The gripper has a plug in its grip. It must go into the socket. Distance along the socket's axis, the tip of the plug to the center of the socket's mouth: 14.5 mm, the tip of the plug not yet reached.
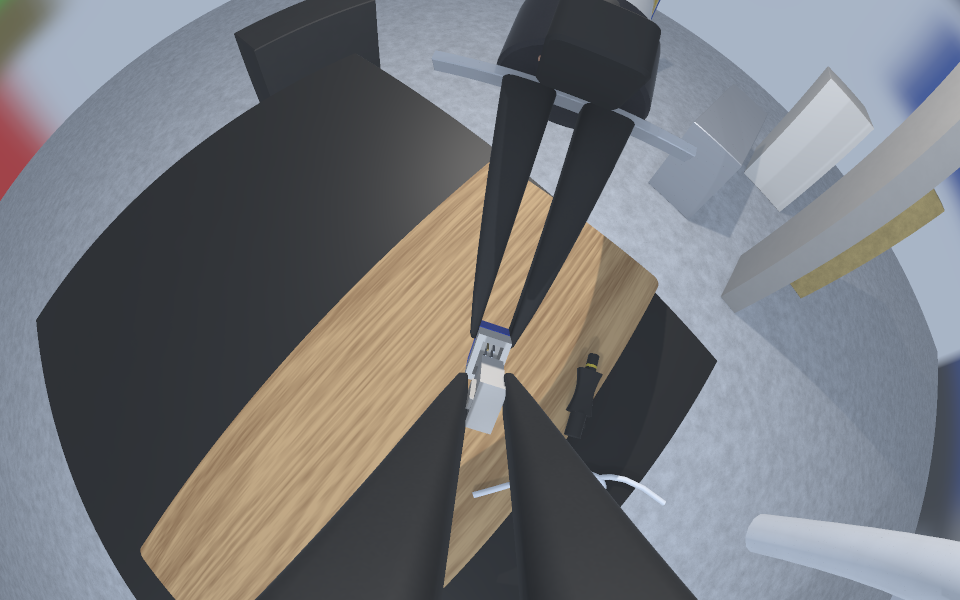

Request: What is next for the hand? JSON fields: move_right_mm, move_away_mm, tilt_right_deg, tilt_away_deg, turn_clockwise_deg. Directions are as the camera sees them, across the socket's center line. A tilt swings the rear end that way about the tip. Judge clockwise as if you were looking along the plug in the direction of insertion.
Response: {"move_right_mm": 0.2, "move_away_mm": -0.1, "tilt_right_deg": 0, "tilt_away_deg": 0, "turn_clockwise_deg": 0}
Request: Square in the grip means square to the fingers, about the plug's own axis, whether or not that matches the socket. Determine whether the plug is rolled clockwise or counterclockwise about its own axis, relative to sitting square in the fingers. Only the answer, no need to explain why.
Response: clockwise
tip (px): (486, 374)
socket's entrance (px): (487, 361)
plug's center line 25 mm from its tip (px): (485, 406)
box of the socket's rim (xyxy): [471, 341, 503, 380]
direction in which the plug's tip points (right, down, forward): [0.03, -0.15, 0.99]
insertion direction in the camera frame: [0.03, -0.15, 0.99]
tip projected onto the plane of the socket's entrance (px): (487, 361)
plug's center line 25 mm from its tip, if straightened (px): (485, 406)
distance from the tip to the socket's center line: 0.3 mm
